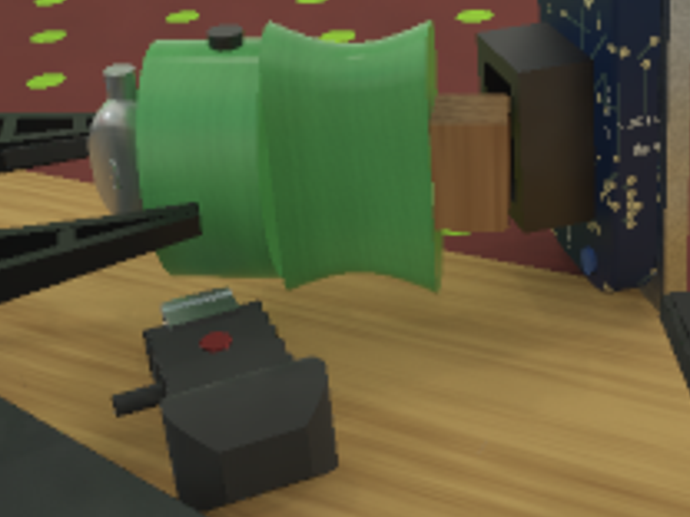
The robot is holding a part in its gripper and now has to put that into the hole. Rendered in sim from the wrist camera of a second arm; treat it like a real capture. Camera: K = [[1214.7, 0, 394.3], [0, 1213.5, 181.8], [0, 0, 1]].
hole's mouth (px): (499, 131)
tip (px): (509, 162)
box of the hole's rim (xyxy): [483, 59, 516, 205]
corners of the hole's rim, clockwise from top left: (483, 59), (511, 86), (516, 205), (489, 172)
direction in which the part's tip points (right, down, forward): [0.99, 0.01, -0.13]
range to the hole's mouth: 23.7 cm
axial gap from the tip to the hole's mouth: 0.0033 m
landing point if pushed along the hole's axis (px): (525, 159)
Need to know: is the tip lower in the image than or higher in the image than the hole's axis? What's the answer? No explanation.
lower
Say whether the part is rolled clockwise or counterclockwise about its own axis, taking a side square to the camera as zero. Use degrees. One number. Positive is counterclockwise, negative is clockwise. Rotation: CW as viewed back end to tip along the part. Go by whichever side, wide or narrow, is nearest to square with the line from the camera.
-27
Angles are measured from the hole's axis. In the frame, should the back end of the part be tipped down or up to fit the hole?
down
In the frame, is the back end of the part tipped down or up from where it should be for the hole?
up
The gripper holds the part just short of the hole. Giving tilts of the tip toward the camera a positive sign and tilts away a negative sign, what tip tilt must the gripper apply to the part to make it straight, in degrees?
-19°
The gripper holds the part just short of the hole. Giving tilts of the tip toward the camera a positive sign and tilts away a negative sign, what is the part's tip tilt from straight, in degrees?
+19°
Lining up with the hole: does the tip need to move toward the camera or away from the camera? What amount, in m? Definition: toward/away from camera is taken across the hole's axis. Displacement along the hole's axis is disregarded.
Unclear from this view: somewhere between 0.0100 m away and 0.0200 m away. A closer look or another angle would help.
